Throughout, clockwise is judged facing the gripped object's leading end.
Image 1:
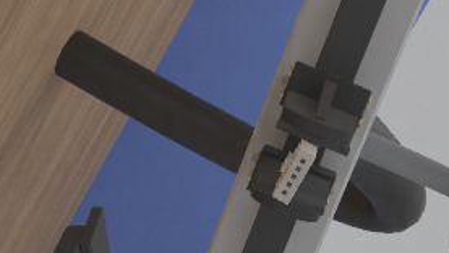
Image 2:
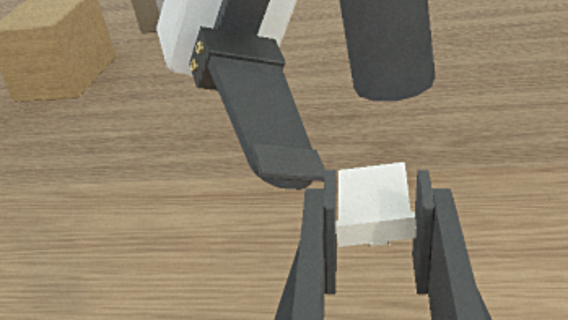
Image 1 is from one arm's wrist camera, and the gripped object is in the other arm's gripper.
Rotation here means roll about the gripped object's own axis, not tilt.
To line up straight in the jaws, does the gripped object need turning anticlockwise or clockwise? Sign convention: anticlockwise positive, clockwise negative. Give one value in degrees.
9
